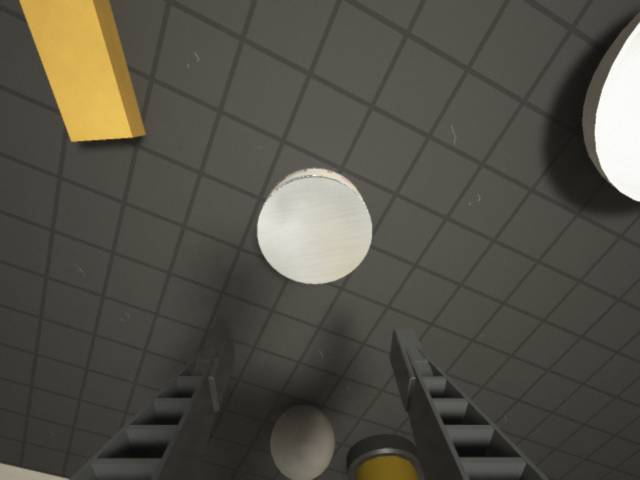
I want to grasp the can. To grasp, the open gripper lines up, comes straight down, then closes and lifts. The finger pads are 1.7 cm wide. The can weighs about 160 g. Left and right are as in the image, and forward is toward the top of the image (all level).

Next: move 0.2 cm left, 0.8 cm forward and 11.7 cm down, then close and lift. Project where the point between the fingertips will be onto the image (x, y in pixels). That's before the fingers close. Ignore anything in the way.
(312, 235)

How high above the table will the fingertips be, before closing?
1.3 cm

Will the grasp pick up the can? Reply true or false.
false
